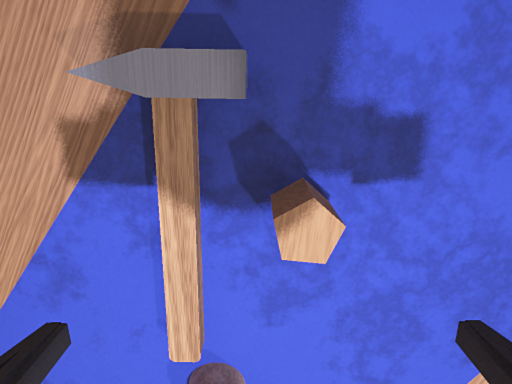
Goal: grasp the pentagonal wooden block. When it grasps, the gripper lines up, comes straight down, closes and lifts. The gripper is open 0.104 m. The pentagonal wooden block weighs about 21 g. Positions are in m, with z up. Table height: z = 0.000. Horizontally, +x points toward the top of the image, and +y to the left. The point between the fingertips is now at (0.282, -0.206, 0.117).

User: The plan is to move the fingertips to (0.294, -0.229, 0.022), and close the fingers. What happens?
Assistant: A finger catches its edge, and pushes it aside.

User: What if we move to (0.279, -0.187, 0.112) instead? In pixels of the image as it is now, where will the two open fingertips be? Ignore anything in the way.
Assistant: (17, 326) and (377, 324)

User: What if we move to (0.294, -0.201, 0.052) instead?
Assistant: (135, 210) and (365, 208)

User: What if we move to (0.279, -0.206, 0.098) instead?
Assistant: (103, 297) and (420, 296)

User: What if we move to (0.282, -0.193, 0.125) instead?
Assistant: (3, 351) and (419, 349)

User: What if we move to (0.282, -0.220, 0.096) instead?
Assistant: (148, 288) and (461, 286)
